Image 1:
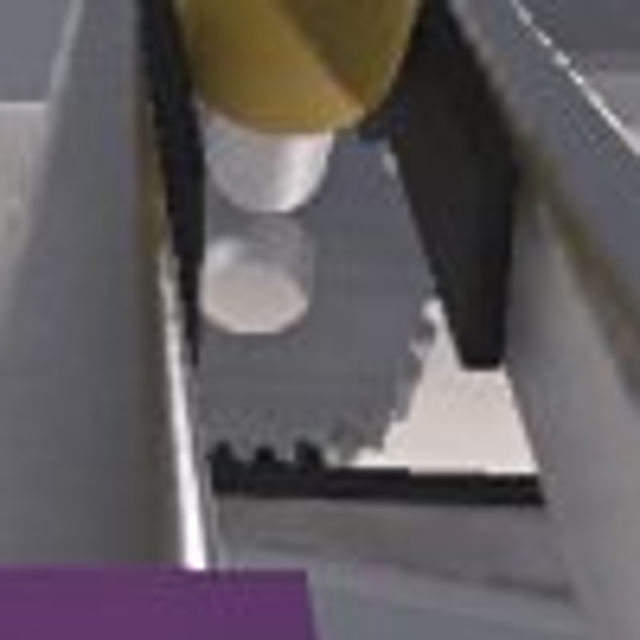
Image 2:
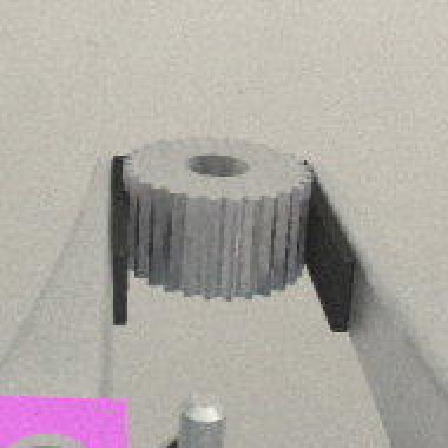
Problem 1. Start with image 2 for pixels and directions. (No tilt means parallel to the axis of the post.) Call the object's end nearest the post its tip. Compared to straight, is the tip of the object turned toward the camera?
No
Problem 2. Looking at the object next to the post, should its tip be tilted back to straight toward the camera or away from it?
Its tip should be tilted back toward the camera.
